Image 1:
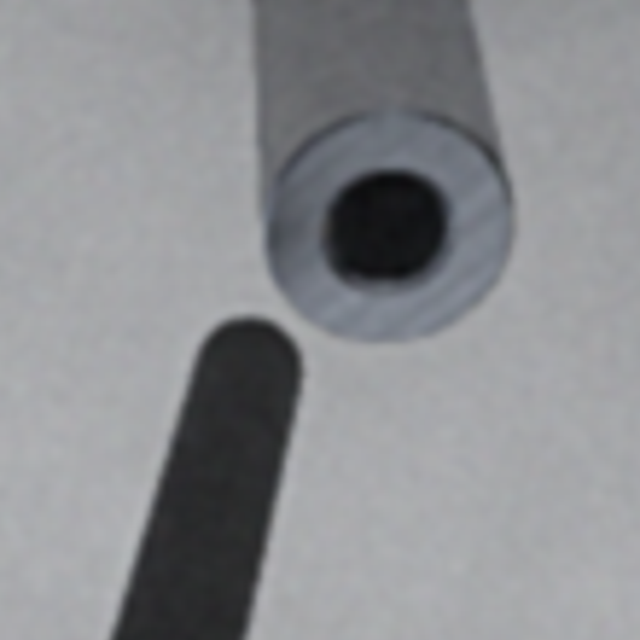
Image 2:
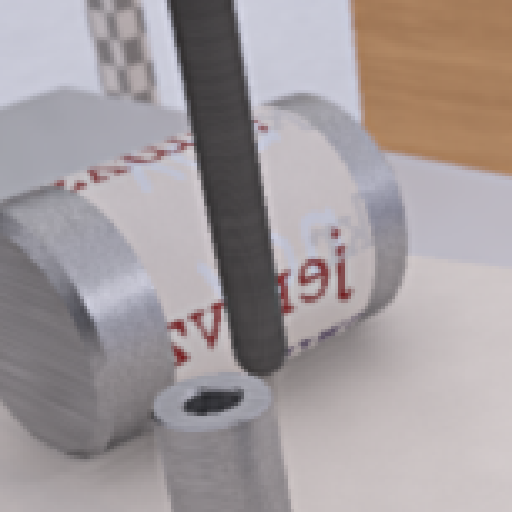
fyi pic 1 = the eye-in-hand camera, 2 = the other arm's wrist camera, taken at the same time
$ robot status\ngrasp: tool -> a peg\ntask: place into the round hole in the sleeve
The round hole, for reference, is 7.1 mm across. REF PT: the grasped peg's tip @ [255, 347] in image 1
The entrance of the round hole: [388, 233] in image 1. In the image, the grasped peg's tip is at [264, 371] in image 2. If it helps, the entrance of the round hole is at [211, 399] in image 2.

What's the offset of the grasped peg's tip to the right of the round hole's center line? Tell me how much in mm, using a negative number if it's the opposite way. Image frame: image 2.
+6.8
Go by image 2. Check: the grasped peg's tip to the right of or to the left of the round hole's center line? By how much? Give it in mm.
Right, 6.8 mm
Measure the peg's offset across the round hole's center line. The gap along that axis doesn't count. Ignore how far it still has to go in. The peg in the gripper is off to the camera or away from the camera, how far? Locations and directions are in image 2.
To the camera, 6.2 mm.
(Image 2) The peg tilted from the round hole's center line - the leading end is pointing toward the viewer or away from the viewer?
Away
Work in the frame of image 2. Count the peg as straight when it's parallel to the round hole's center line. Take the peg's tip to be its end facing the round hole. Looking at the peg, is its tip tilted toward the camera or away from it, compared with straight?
away
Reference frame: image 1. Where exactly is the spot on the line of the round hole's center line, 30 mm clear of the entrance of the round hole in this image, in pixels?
[425, 516]
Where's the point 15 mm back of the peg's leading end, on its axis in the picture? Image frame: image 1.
[222, 473]
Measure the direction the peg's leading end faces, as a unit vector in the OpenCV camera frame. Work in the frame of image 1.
[0.14, -0.63, 0.77]
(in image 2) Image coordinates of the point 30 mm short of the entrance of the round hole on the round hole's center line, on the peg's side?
[163, 149]
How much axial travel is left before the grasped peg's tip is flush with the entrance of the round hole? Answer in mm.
5.3 mm
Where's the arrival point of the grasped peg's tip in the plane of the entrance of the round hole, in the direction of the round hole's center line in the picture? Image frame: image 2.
[271, 412]
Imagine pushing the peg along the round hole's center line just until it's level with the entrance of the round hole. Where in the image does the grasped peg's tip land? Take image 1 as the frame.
[253, 303]
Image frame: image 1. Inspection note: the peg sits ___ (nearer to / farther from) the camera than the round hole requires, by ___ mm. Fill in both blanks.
Farther from, 3.7 mm
